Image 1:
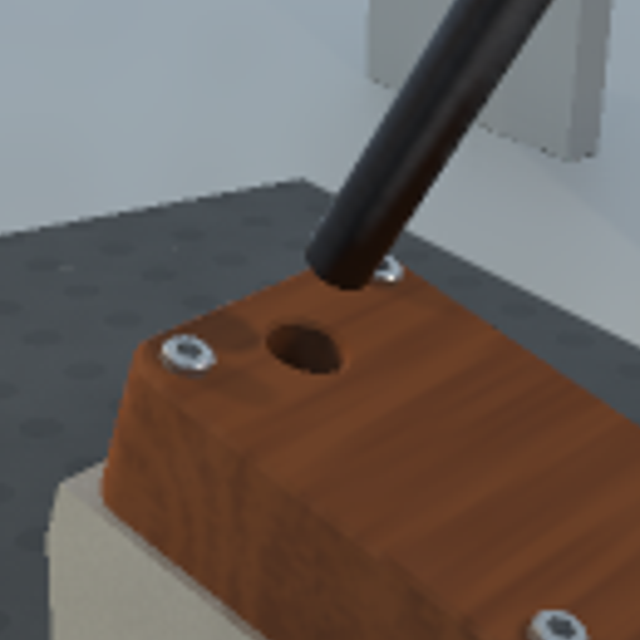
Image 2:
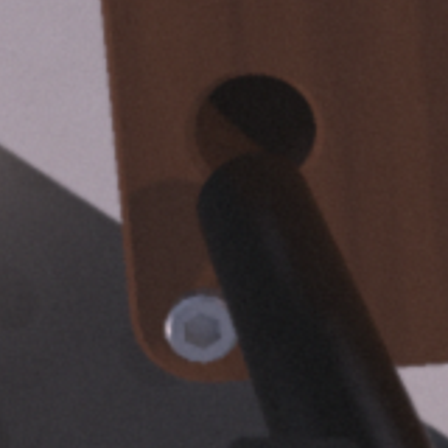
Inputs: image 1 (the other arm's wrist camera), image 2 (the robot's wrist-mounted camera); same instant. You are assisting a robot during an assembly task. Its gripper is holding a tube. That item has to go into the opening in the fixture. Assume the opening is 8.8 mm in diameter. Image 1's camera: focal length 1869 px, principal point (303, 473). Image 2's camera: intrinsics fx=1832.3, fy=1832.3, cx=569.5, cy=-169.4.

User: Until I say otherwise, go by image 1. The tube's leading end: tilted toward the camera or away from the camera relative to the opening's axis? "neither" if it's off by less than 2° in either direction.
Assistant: Away
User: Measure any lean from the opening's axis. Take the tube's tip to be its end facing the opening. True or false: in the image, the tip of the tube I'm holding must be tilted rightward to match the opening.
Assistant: True
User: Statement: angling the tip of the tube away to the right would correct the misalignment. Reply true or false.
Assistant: true
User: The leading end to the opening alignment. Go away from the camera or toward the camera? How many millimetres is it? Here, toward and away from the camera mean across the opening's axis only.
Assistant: Away, 0.7 mm
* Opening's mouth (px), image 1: (307, 345)
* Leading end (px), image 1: (338, 262)
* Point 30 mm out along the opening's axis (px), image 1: (387, 100)
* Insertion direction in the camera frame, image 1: [-0.26, 0.75, 0.60]
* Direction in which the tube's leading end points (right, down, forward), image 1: [-0.40, 0.58, 0.71]
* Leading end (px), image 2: (253, 204)
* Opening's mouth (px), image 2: (255, 134)
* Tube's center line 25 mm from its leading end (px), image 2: (334, 403)
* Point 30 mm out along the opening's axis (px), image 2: (215, 335)
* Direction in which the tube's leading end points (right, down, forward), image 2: [-0.33, -0.25, 0.91]
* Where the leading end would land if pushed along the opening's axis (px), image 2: (265, 139)
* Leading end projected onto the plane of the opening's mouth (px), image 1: (309, 349)
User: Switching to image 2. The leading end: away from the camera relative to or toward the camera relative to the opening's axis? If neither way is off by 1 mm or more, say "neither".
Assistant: neither
